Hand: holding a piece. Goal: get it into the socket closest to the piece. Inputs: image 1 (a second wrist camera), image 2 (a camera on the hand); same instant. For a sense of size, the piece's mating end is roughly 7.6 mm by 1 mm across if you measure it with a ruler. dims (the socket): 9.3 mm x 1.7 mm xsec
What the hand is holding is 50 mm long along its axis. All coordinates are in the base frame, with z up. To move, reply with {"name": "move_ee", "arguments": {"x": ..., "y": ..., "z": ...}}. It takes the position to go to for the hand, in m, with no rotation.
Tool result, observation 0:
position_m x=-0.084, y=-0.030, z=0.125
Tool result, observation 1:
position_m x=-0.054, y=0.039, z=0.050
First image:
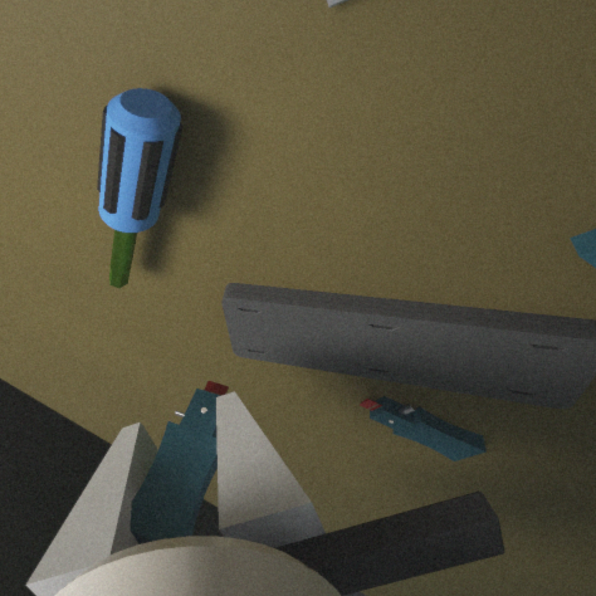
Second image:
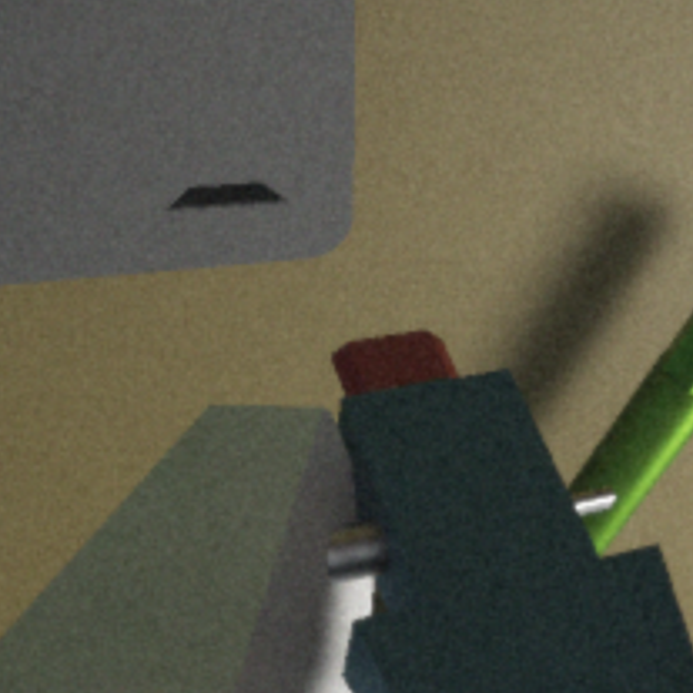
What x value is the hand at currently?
-0.054

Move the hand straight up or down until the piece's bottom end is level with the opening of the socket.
{"name": "move_ee", "arguments": {"x": -0.054, "y": 0.039, "z": 0.023}}

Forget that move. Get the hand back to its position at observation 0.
{"name": "move_ee", "arguments": {"x": -0.084, "y": -0.030, "z": 0.125}}
